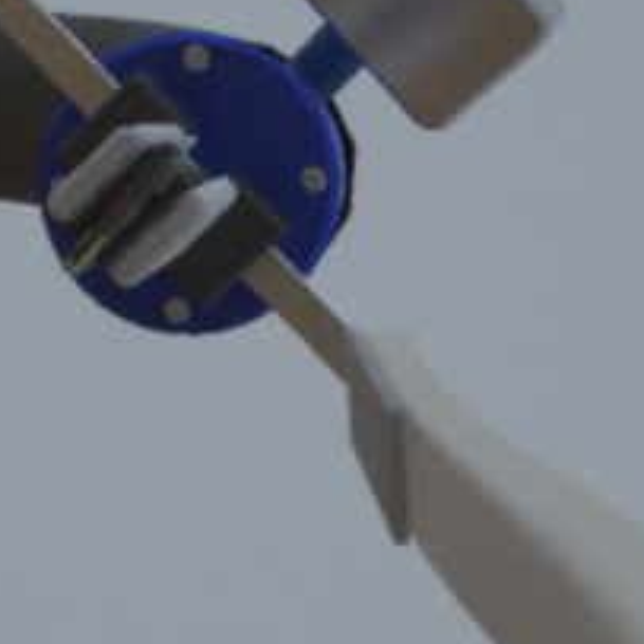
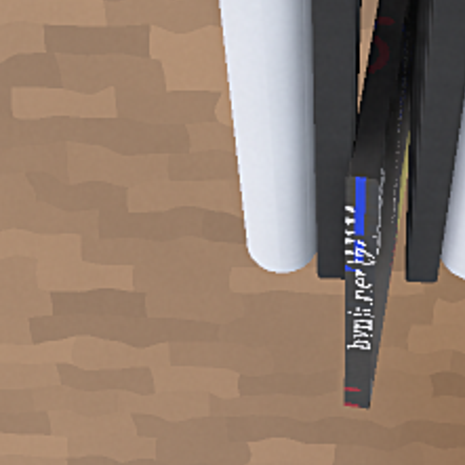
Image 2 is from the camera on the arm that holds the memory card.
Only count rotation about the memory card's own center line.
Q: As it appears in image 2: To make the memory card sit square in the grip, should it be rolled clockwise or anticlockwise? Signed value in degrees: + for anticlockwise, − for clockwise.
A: +6

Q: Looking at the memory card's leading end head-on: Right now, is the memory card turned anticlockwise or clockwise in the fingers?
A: Anticlockwise

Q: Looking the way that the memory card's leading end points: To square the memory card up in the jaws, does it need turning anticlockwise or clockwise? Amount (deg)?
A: 6 degrees anticlockwise

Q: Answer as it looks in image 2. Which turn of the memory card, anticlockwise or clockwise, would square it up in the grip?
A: Anticlockwise

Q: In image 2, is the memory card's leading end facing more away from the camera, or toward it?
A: Away

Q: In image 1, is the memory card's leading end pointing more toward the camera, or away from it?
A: Toward
